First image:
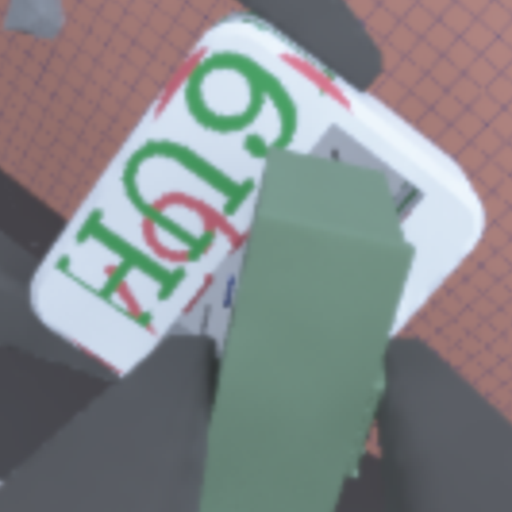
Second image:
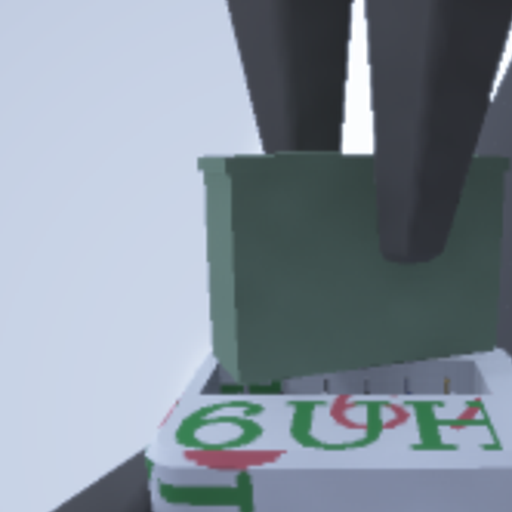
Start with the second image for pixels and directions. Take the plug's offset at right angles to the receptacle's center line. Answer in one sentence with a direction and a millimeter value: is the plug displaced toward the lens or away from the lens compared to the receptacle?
It is displaced 2 mm away from the lens.

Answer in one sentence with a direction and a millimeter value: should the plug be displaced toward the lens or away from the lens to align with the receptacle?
It should be displaced 2 mm toward the lens.

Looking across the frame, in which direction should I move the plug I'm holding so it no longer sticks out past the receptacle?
To the left.
